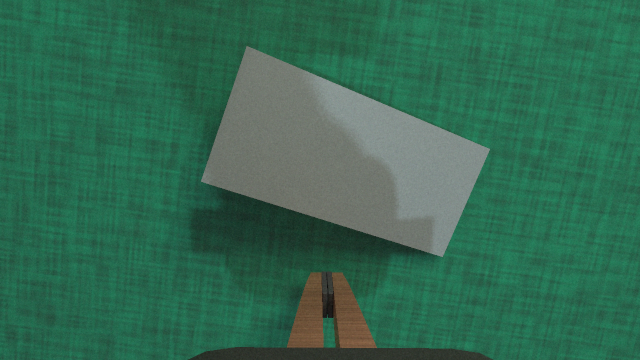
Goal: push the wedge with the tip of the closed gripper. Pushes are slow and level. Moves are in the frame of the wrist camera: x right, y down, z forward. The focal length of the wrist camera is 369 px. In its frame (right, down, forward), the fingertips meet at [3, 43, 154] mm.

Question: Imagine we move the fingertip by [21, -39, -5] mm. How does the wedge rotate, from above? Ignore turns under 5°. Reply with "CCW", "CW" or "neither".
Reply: CCW
